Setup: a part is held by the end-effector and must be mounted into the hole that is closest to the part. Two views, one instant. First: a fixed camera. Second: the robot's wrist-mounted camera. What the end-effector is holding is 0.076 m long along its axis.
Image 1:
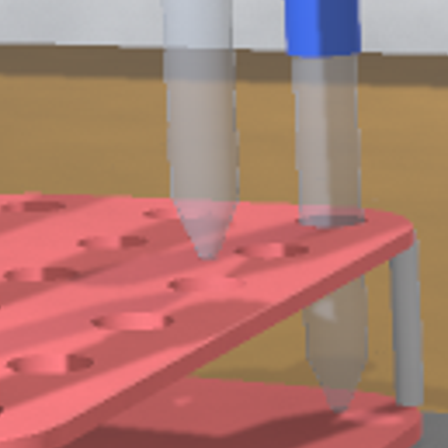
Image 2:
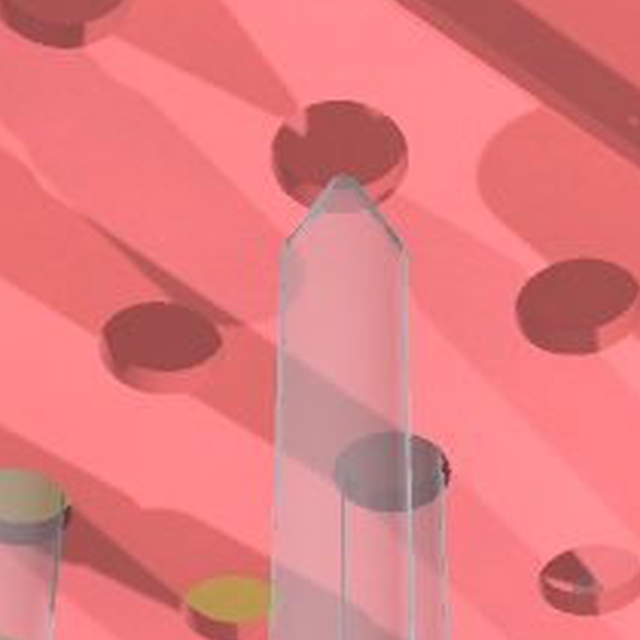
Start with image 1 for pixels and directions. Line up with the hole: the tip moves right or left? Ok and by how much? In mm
0 mm
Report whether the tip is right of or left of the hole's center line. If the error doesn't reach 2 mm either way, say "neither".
neither
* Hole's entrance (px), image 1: [206, 284]
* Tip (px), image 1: [208, 257]
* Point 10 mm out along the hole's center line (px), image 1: [203, 221]
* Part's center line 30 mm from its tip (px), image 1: [199, 69]
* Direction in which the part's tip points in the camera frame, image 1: [0.05, 1.00, 0.05]
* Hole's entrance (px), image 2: [339, 158]
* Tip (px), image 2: [343, 187]
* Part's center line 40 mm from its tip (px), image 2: [342, 532]
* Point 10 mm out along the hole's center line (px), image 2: [339, 234]
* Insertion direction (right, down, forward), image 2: [0.00, -0.84, 0.55]
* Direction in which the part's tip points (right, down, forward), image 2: [0.00, -0.84, 0.55]
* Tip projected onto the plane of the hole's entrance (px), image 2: [343, 155]
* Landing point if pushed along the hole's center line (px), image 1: [209, 284]
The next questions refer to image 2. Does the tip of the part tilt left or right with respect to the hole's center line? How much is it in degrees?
Right, 0.1°
